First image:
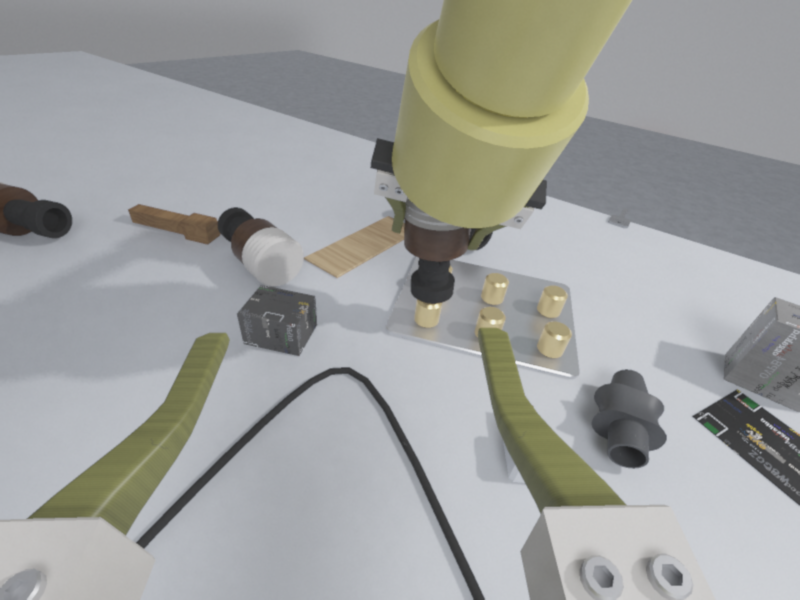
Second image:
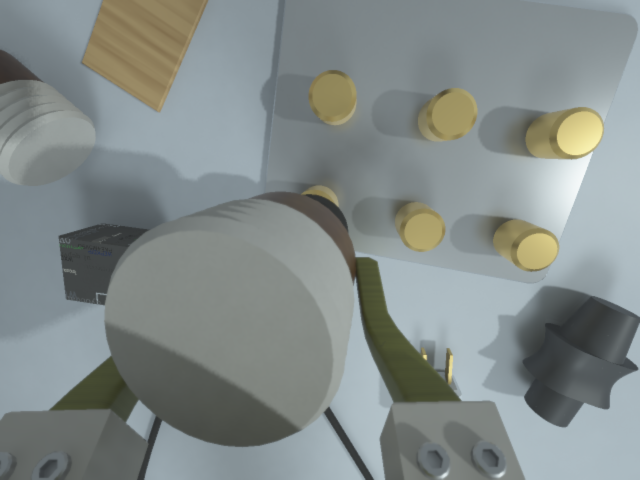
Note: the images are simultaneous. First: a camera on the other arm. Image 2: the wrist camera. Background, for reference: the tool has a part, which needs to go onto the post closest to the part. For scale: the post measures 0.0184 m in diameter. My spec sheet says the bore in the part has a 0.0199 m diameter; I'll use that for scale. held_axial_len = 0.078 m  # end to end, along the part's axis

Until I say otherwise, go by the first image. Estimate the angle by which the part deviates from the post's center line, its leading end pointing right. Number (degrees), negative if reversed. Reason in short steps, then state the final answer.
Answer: Leading end at (431, 290)
50 mm back along its center line: (437, 224)
If it were straight, that would be at (443, 224)
The difference has a component of 5.5 px left
At about 1.66 px/mm, that's 5.5 / 1.66 = 3.3 mm
Its rear end leans asin(3.3 / 50) = 4° that way, so its leading end points right
=> 4
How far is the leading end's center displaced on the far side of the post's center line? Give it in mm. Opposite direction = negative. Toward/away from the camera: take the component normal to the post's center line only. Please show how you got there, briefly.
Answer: The first image: leading end at (431, 290), post at (429, 298)
The second image: leading end at (310, 232), post at (314, 212)
Let g be the gap along the axis, d the offset away from the first image's camera, and s the offset to the right in the first image
s ≈ 0.3 mm
In the first image it looks 5.8 mm out along the axis: 0.79 g + 0.61 d = 5.8
In the second image it looks 7.1 mm out along the axis: 0.22 g - 0.84 d - 0.5 s = 7.1
Solving: g = 11.7 mm, d = -5.6 mm
=> -5.6
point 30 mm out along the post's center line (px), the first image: (435, 263)
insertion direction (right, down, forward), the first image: [-0.10, 0.77, 0.63]
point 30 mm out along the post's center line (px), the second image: (302, 228)
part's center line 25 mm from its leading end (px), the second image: (294, 251)
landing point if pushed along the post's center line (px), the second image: (314, 225)
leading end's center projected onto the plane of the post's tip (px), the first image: (429, 303)
